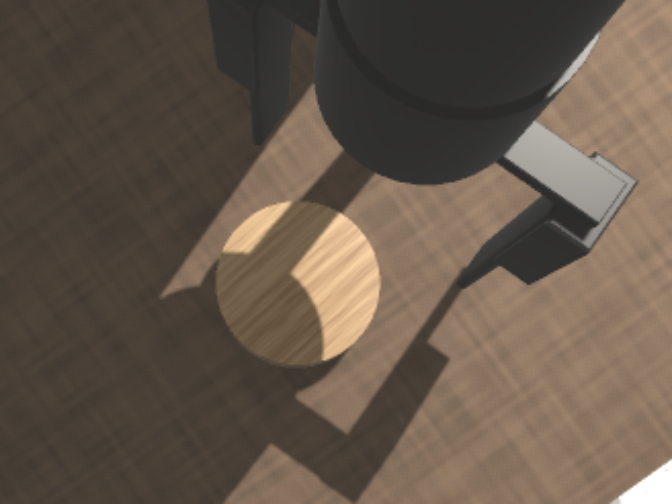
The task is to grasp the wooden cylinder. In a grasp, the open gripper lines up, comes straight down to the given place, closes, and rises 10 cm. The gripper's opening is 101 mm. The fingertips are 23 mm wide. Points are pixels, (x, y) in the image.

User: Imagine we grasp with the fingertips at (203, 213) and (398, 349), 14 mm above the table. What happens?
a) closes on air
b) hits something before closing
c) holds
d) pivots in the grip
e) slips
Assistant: c
